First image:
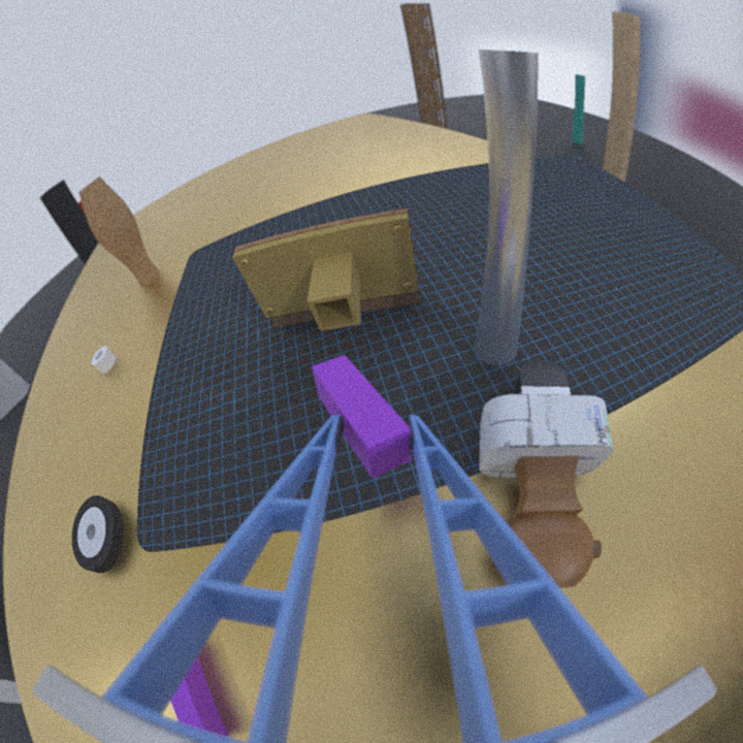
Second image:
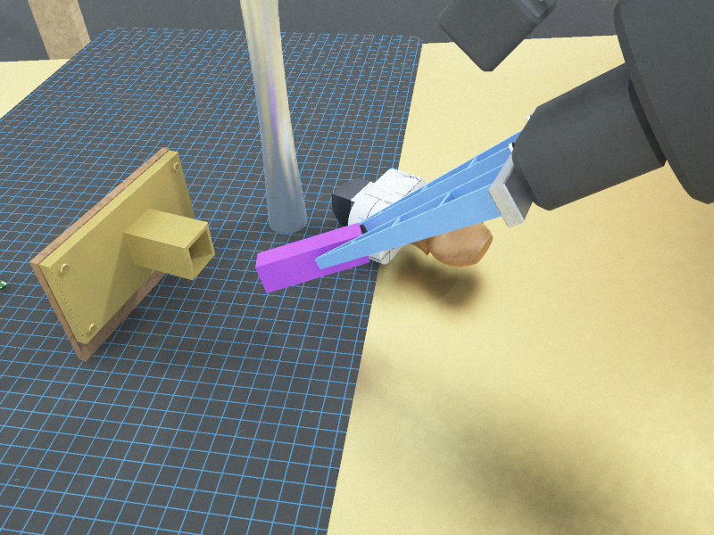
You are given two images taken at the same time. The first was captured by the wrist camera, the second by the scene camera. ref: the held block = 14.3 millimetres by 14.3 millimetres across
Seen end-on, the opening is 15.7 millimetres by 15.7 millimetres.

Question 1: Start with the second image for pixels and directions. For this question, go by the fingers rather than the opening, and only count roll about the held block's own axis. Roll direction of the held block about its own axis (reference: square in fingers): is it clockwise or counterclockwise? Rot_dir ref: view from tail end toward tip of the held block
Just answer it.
Counterclockwise
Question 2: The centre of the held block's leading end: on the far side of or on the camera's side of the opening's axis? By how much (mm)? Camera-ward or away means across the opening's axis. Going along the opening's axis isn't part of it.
Far side, 1.7 mm
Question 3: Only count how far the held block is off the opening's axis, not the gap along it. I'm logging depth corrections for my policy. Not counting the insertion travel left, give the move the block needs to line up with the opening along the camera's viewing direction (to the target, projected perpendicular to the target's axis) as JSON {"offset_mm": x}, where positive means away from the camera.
{"offset_mm": -1.7}
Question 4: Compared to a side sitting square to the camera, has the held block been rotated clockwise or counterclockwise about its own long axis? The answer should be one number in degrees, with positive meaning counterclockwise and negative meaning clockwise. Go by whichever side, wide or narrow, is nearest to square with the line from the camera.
26
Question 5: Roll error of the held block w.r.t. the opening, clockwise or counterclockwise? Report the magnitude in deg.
Clockwise, 11 deg
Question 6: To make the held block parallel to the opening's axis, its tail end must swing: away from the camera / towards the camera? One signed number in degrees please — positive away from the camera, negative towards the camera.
-10
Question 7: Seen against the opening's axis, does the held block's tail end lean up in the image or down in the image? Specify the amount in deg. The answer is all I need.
Up, 31 deg
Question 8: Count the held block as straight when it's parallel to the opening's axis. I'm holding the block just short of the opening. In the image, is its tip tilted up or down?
Down
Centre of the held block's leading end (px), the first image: (331, 375)
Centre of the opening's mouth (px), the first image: (334, 313)
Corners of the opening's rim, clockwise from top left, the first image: (313, 304), (346, 298), (354, 322), (323, 327)
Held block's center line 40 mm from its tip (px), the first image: (375, 435)
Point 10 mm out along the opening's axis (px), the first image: (333, 328)
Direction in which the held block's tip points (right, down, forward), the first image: [-0.46, -0.47, 0.75]
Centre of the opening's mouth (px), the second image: (200, 251)
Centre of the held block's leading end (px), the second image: (262, 273)
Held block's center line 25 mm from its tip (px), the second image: (312, 257)
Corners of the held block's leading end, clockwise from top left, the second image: (257, 253), (268, 278), (266, 293), (255, 267)
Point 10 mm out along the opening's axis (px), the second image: (218, 255)
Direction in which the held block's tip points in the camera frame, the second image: [-0.95, 0.29, 0.08]
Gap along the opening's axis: 33.2 mm
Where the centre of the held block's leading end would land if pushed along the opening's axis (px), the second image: (201, 257)
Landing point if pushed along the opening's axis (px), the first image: (334, 318)
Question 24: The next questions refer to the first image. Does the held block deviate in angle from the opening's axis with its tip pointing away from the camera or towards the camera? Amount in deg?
Away, 24 deg
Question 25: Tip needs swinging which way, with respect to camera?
Toward the camera.
